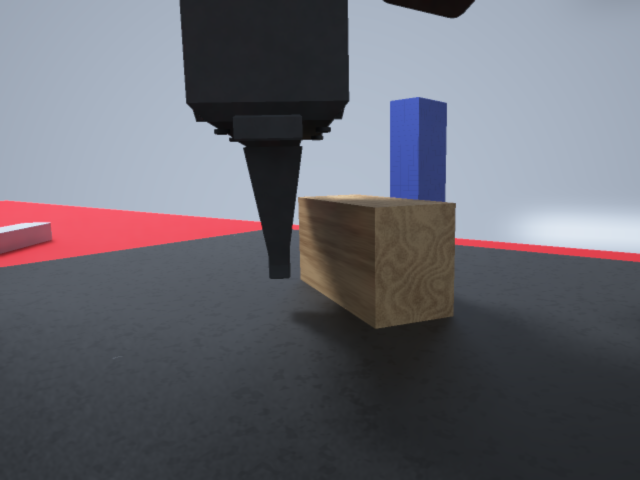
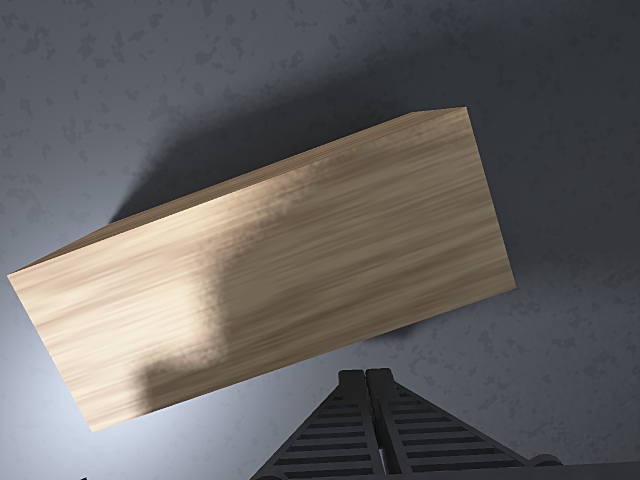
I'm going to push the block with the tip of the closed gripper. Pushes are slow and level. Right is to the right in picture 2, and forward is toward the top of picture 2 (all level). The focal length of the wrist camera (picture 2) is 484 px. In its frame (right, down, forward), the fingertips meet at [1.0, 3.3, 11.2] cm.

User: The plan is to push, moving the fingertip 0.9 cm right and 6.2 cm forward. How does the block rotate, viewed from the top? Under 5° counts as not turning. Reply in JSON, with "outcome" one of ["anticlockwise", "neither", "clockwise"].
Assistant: {"outcome": "anticlockwise"}
